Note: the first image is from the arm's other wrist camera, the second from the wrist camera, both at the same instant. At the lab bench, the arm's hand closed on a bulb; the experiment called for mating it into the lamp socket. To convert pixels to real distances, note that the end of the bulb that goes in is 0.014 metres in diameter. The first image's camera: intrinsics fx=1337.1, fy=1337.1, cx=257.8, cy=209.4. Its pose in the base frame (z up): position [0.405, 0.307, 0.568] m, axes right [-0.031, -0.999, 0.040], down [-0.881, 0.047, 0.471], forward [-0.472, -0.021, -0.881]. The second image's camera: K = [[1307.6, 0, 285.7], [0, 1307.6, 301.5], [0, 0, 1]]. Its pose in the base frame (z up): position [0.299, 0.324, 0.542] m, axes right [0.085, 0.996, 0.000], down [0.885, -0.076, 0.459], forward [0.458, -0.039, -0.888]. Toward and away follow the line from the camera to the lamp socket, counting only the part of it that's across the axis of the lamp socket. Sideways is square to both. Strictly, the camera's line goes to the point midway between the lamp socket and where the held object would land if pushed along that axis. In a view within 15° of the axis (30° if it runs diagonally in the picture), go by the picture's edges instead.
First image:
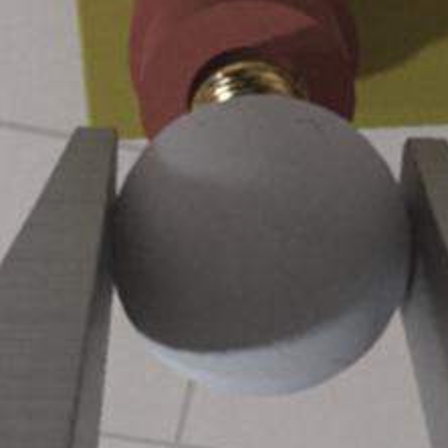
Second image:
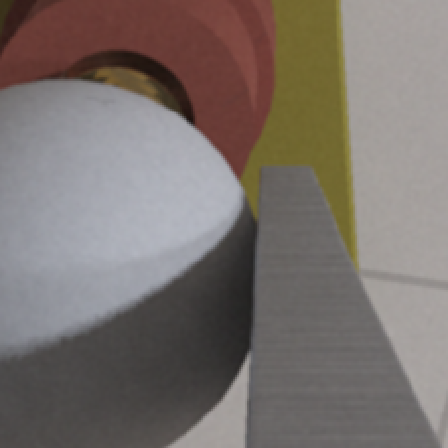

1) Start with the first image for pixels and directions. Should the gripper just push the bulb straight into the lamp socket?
Yes. It's lined up and straight, so push it straight in.
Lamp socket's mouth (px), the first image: [247, 103]
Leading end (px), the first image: [249, 113]
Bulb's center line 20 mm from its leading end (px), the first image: [255, 191]
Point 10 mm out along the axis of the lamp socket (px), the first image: [250, 139]
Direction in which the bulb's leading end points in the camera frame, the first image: [-0.04, -0.47, 0.88]
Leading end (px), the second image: [116, 133]
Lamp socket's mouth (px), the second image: [121, 122]
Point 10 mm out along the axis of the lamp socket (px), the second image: [108, 159]
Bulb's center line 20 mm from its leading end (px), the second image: [89, 217]
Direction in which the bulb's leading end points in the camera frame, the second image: [0.00, -0.46, 0.89]
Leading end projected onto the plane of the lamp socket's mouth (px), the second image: [120, 122]
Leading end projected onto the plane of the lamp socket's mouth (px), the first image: [248, 103]
